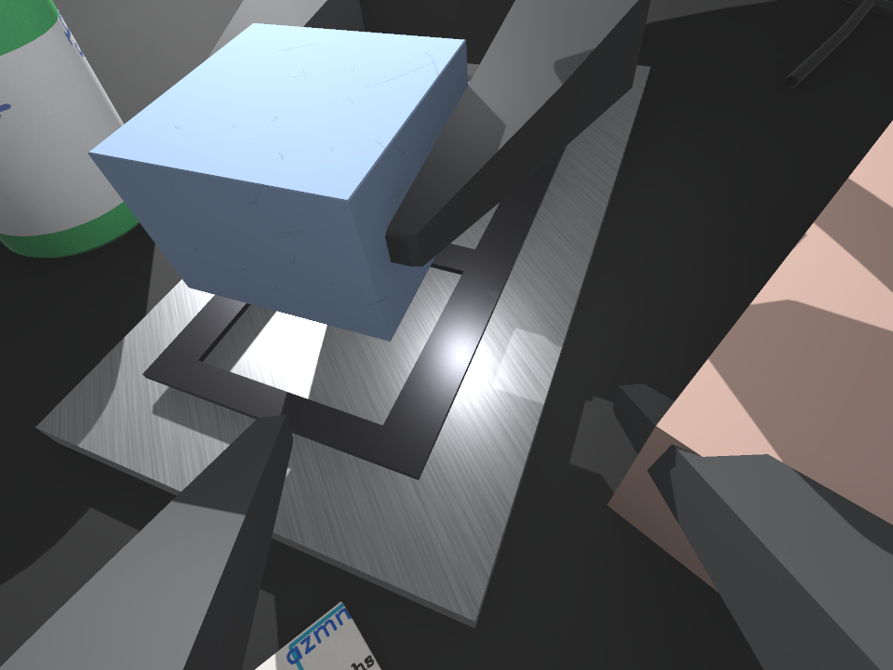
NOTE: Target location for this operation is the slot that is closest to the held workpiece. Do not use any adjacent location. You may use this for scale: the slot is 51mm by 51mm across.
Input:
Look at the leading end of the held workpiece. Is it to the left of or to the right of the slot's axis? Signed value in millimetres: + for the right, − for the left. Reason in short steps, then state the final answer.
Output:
Leading end at [338, 234], slot at [338, 313]
Gap along the axis ≈ 24.5 mm
Pushed straight in, it lands at [358, 306]
Its miss has a component of 20.5 px to the right
Scale that way ≈ 3.85 px/mm
Offset = 20.5 / 3.85 = 5.3 mm
Answer: 5.3
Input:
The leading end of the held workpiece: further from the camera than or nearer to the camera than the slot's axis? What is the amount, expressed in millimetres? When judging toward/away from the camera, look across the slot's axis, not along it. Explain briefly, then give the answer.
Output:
Leading end at [338, 234], slot at [338, 313]
Gap along the axis ≈ 24.5 mm
Pushed straight in, it lands at [358, 306]
Its miss has a component of 1.1 px further from the camera
Scale that way ≈ 2.78 px/mm
Offset = 1.1 / 2.78 = 0.4 mm
Answer: 0.4 mm further
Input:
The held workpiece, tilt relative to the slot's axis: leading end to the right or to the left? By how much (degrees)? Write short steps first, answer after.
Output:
Leading end at [338, 234]
30 mm back along its center line: [295, 107]
If it were straight, that would be at [303, 103]
The difference has a component of 9.2 px to the left
At about 5.7 px/mm, that's 9.2 / 5.7 = 1.6 mm
Its top leans asin(1.6 / 30) = 3° that way, so its leading end points to the right
Answer: 3 degrees right
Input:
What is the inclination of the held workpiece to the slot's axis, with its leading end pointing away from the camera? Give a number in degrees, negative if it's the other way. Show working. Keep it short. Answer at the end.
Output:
If it were straight, the held workpiece would be seen about 51° from end-on
It's seen about 50° from end-on
Its top leans 51 - 50 = 1° nearer to the camera, so its leading end points further from the camera
Answer: 1
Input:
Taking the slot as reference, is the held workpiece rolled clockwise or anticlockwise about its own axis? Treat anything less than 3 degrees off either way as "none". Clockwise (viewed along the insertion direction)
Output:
none
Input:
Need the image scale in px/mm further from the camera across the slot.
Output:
2.8
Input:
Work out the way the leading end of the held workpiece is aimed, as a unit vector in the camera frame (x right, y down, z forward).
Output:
[0.09, 0.59, 0.80]
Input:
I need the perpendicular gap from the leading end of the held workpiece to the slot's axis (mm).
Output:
5.4
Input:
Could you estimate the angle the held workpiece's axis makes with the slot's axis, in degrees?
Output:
3
